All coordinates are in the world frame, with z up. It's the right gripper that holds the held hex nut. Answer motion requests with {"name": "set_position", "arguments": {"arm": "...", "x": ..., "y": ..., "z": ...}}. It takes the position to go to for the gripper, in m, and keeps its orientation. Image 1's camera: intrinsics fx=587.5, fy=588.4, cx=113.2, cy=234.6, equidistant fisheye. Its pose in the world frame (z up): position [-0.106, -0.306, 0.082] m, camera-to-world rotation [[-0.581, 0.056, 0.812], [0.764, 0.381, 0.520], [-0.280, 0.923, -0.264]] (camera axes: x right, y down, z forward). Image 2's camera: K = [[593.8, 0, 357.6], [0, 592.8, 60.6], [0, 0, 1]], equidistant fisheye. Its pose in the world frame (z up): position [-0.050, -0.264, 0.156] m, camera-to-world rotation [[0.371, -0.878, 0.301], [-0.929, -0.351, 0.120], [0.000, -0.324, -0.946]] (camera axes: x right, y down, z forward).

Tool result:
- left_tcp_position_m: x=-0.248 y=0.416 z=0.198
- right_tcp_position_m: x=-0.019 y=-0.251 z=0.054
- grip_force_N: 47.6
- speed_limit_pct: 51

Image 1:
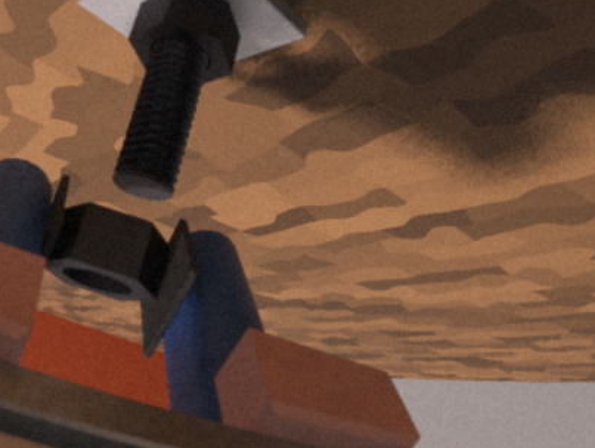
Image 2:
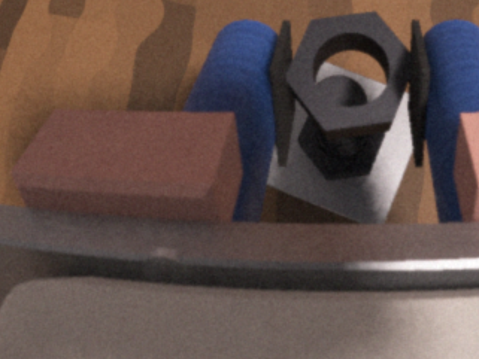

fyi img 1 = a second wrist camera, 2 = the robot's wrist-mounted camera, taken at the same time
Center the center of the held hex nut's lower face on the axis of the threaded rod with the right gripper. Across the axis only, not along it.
{"name": "set_position", "arguments": {"arm": "right", "x": -0.021, "y": -0.249, "z": 0.054}}
